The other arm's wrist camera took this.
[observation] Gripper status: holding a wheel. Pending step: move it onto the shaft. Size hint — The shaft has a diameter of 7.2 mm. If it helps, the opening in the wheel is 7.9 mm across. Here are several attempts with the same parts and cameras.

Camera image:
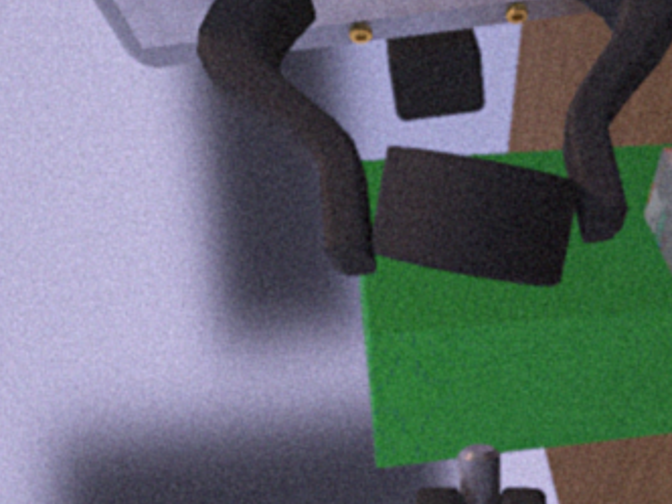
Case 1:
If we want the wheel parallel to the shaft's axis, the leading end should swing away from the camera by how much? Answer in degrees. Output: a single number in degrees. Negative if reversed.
0
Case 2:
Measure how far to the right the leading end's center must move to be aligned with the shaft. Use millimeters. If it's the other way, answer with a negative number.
1.9
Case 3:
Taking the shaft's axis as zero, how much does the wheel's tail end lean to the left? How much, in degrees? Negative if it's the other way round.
-12
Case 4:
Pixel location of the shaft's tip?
[479, 448]
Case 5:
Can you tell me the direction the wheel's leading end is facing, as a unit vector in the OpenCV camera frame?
[-0.18, 0.98, 0.08]
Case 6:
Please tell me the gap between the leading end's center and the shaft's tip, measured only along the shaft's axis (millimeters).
30.7 mm

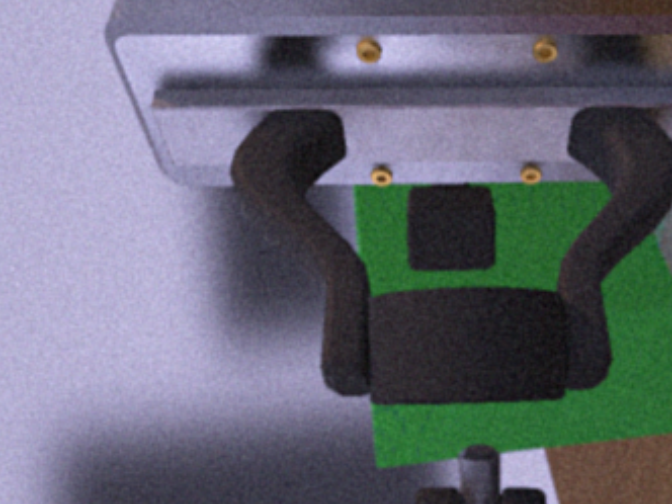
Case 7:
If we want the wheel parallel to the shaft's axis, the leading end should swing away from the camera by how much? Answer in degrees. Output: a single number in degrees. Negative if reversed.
12
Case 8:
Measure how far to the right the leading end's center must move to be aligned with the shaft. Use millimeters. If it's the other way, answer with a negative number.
1.8
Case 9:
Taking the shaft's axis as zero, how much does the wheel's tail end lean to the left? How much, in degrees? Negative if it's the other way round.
0
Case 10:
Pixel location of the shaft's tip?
[479, 448]
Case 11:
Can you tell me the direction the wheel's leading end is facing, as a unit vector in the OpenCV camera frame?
[0.03, 0.99, -0.12]
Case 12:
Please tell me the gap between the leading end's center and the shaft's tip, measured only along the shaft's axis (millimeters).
8.3 mm

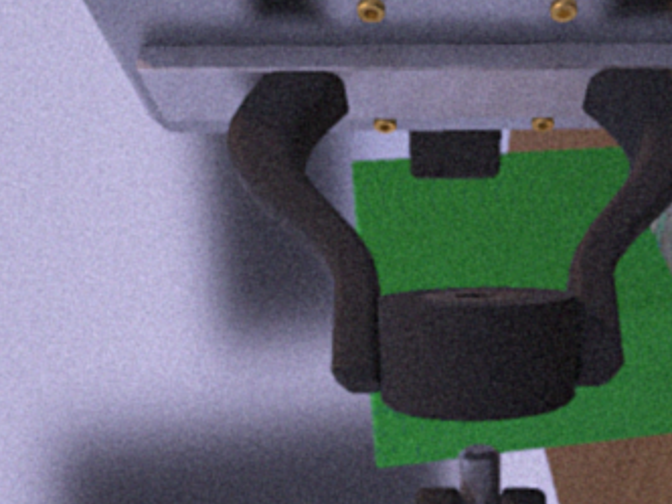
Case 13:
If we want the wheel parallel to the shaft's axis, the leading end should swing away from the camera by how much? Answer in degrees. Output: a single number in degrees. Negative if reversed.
0
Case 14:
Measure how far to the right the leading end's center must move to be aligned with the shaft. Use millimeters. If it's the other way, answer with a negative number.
0.0
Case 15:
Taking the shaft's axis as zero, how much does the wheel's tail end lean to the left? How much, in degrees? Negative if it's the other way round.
0
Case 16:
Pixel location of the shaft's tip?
[479, 448]
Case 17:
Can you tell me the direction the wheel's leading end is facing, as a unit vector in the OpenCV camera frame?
[0.02, 1.00, 0.09]
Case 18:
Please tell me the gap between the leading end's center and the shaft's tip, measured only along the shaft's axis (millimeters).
8.8 mm

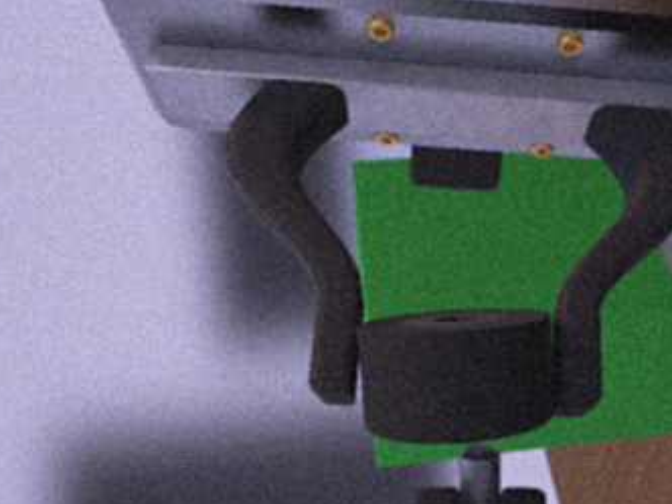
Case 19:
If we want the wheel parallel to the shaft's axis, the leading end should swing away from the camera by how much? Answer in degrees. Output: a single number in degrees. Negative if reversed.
1
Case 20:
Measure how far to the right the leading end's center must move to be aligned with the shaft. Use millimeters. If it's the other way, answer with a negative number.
3.1
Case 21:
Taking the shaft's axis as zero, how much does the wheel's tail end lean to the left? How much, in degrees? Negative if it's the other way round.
2
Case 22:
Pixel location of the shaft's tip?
[479, 448]
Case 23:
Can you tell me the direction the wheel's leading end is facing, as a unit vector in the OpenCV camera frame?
[0.06, 1.00, 0.07]
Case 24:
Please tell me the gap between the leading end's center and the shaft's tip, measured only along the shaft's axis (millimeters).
4.6 mm

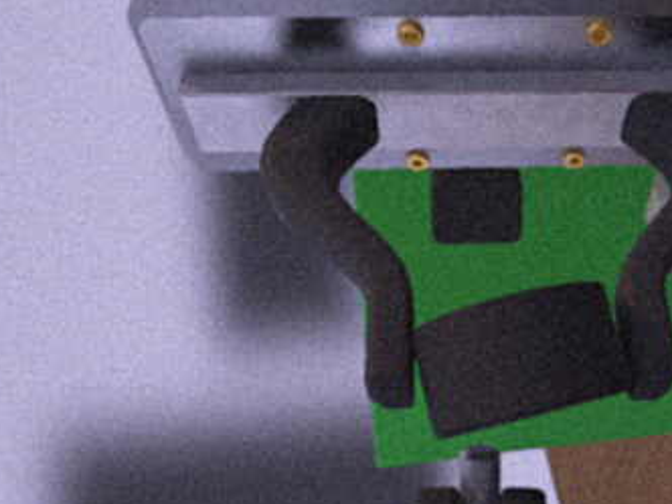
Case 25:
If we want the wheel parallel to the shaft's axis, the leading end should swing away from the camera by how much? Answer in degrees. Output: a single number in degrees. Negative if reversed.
15
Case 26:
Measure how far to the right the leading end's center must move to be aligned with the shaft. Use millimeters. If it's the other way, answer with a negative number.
-9.2
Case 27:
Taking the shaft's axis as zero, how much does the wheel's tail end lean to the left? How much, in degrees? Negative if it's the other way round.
14
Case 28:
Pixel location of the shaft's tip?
[479, 448]
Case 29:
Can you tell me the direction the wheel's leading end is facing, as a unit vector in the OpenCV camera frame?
[0.25, 0.95, -0.18]
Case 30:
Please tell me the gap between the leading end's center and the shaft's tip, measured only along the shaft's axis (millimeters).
7.3 mm

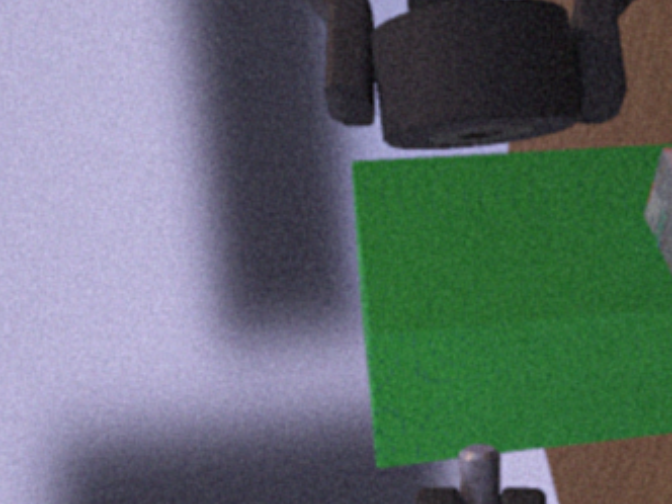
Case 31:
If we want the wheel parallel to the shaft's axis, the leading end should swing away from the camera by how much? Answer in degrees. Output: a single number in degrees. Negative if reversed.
2
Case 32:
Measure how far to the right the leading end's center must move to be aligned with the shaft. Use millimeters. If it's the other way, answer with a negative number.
-1.4
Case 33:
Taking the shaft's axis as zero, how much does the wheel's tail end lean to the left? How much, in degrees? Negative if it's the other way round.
5
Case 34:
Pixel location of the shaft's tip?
[479, 448]
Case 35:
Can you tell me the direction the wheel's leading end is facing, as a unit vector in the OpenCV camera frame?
[0.11, 0.99, 0.06]
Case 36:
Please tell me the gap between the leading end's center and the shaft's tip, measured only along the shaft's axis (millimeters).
52.9 mm

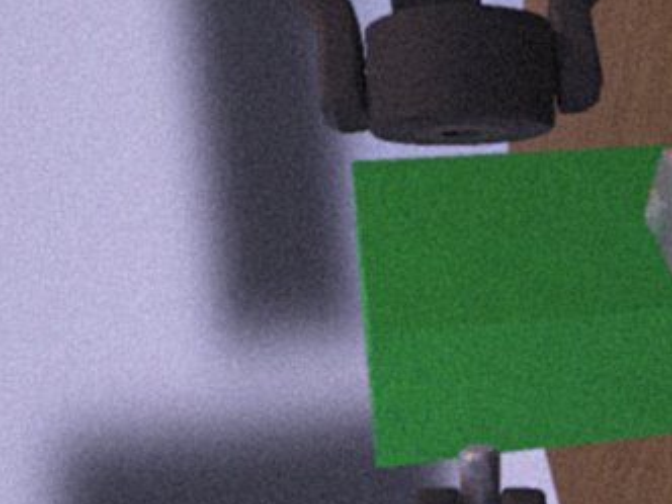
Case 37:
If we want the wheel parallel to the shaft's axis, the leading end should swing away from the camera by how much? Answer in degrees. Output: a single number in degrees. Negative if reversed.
3
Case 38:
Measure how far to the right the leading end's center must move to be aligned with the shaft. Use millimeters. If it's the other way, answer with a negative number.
1.9
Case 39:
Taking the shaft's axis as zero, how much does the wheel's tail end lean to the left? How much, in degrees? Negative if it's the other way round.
1
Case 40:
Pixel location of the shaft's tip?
[479, 448]
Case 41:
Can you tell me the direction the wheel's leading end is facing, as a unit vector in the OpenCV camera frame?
[0.03, 1.00, 0.04]
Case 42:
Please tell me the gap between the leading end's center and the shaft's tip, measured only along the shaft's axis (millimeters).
54.0 mm
